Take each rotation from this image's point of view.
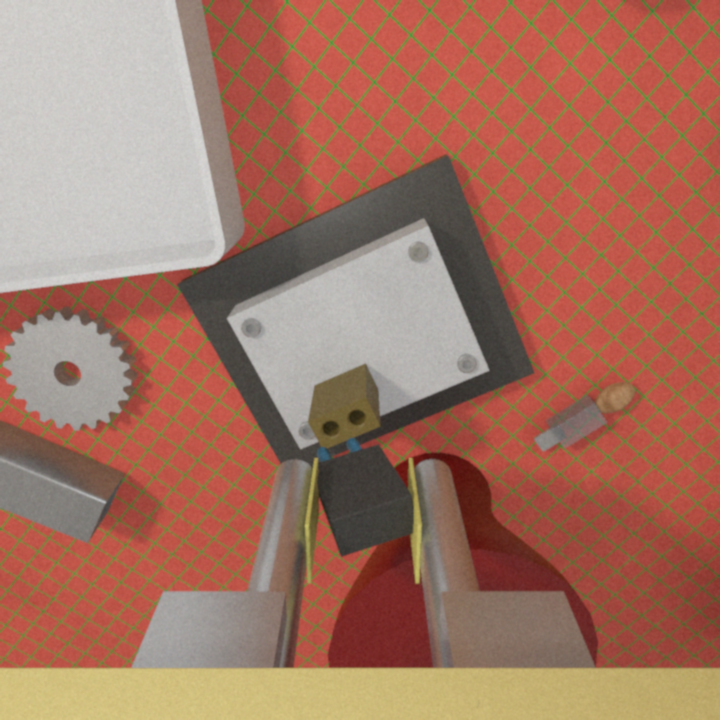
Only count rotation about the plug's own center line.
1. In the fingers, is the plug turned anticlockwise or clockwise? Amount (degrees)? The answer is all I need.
12° anticlockwise
